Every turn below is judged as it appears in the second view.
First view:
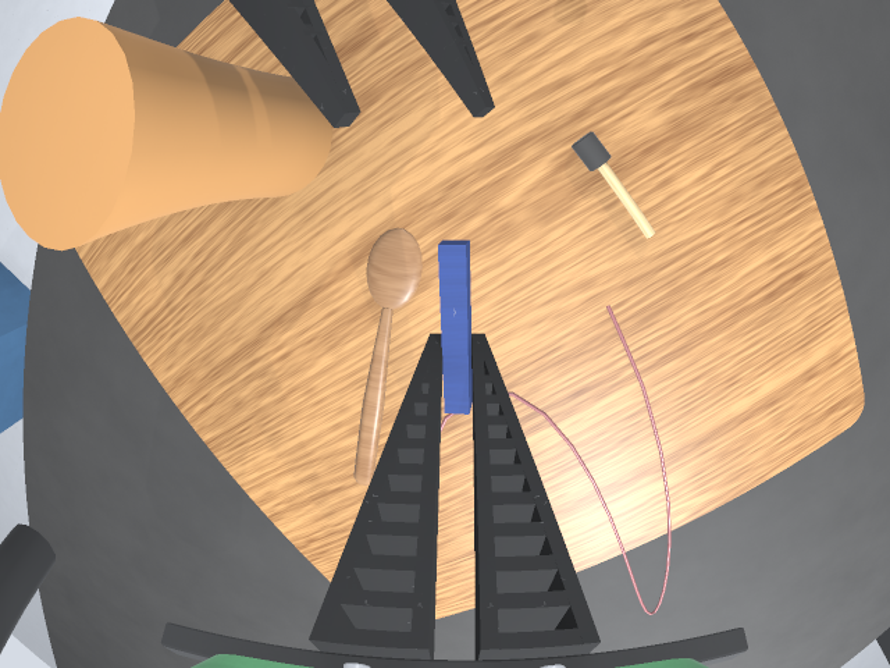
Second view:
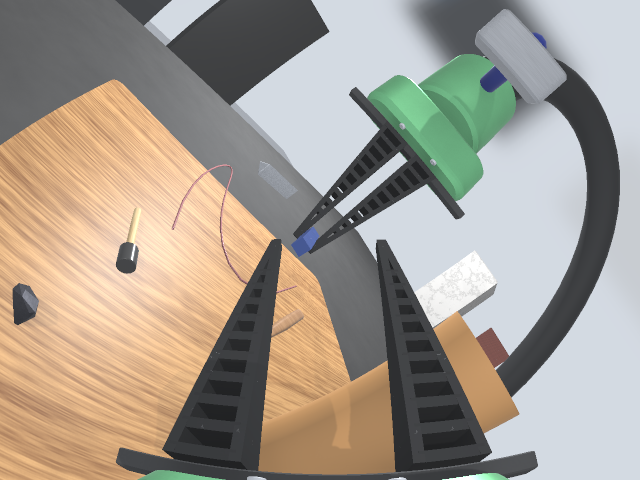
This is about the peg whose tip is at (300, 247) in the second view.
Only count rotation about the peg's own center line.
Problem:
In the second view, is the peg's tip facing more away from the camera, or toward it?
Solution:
Toward
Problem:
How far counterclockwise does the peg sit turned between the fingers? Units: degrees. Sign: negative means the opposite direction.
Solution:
-9
